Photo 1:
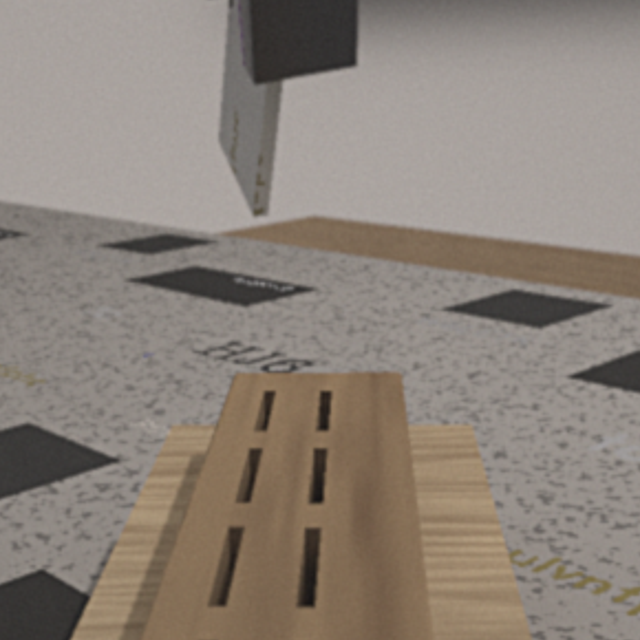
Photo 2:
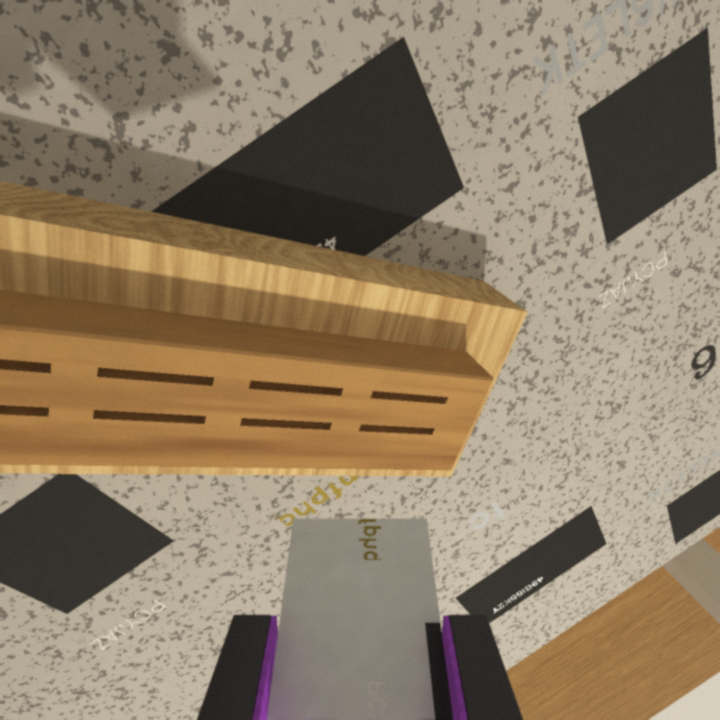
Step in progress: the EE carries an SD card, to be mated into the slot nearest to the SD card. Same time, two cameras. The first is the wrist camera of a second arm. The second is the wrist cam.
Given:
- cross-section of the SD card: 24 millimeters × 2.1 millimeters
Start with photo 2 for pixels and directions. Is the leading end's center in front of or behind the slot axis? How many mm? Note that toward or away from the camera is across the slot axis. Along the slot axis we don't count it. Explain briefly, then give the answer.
Photo 2: leading end at (360, 521), slot at (297, 388)
Photo 1: leading end at (241, 177), slot at (249, 474)
Let g be the gap along the axis, d the offset away from photo 2's camera, and s the offset to the right in photo 2
s ≈ 0.9 mm
In photo 2 it looks 26.5 mm out along the axis: 0.58 g + 0.81 d = 26.5
In photo 1 it looks 42.2 mm out along the axis: 0.93 g + 0.17 d + 0.32 s = 42.2
Solving: g = 45.0 mm, d = 0.5 mm
Answer: Behind, 0.5 mm
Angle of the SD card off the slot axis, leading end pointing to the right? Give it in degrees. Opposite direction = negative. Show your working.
Leading end at (360, 521)
30 mm back along its center line: (360, 706)
If it were straight, that would be at (432, 687)
The difference has a component of 74.9 px to the left
At about 7.65 px/mm, that's 74.9 / 7.65 = 9.8 mm
Its back end leans asin(9.8 / 30) = 19° that way, so its leading end points to the right
Answer: 19
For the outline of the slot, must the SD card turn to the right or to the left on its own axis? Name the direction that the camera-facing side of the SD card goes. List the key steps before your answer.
Across its leading end, its midline runs from (293, 521) to (426, 521)
Matched to the slot, that would run from (295, 507) to (421, 534)
So it's rolled about 18° to the left
Answer: Right
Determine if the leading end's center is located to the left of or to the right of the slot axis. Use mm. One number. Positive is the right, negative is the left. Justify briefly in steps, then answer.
Leading end at (360, 521), slot at (297, 388)
Gap along the axis ≈ 44.8 mm
Pushed straight in, it lands at (301, 388)
Its miss has a component of 3.7 px to the right
Scale that way ≈ 4.02 px/mm
Offset = 3.7 / 4.02 = 0.9 mm
Answer: 0.9
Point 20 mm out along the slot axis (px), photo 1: (246, 351)
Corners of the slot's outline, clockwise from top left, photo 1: (249, 448), (263, 448), (250, 503), (234, 503)
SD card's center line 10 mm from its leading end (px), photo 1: (248, 107)
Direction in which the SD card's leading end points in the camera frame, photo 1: [-0.08, 0.71, 0.70]
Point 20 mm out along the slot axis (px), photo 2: (318, 437)
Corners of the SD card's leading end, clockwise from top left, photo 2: (293, 517), (426, 517), (425, 525), (294, 525)
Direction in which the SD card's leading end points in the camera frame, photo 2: [0.00, -0.56, 0.83]
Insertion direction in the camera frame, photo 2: [-0.33, -0.49, 0.81]
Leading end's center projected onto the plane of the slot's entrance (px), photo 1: (250, 471)
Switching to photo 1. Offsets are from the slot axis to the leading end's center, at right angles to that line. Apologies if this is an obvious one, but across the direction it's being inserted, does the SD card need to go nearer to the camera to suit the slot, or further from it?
nearer
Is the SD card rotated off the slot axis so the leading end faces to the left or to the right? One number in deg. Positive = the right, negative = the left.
-7
